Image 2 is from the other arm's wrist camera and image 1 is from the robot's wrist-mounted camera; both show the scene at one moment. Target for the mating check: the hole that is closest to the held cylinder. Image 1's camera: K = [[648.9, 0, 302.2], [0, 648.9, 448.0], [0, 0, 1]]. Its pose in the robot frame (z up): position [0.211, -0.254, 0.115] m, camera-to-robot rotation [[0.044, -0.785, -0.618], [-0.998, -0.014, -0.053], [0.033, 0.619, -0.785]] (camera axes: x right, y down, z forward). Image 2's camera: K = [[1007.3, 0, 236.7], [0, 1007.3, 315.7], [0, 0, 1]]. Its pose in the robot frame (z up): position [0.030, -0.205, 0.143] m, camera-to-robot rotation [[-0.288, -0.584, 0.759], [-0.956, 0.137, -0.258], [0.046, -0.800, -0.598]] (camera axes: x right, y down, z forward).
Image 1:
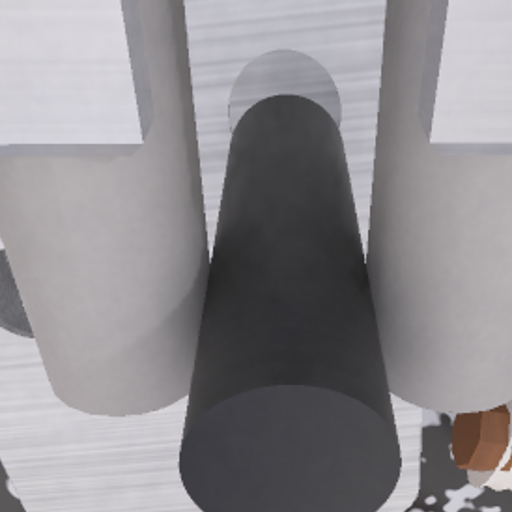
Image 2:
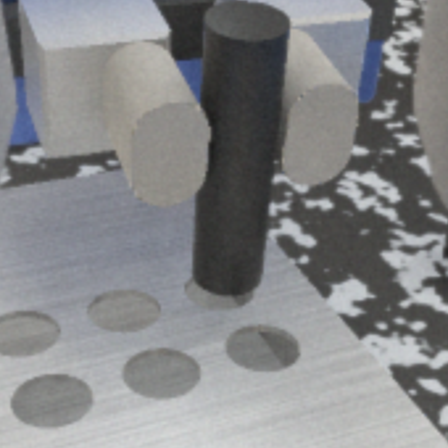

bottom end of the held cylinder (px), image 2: [227, 273]
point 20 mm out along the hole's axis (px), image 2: [223, 205]
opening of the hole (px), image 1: [284, 115]
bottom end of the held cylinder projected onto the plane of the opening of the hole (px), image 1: [286, 144]
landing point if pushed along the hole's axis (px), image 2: [225, 298]
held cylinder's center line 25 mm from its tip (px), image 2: [235, 169]
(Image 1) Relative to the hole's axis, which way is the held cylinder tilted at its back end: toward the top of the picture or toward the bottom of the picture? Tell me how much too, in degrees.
5.8 degrees down
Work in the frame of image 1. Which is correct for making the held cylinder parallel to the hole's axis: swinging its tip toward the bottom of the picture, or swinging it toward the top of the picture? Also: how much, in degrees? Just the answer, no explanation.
5.8 degrees down
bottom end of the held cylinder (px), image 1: [287, 157]
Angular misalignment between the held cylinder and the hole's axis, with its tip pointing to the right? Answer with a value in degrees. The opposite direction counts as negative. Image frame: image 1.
+0.7
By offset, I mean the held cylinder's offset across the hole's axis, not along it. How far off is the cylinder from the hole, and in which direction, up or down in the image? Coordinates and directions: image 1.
3.5 mm down
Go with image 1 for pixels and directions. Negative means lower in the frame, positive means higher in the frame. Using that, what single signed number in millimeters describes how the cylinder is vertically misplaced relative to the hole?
-3.5 mm
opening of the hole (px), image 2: [219, 289]
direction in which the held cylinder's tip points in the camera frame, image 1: [-0.02, -0.70, 0.72]
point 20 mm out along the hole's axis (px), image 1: [287, 156]
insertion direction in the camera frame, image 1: [-0.03, -0.62, 0.78]
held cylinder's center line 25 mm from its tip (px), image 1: [288, 253]
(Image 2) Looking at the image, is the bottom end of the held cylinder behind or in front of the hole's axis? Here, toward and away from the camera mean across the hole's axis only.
in front
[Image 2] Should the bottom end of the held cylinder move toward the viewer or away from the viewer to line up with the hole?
away
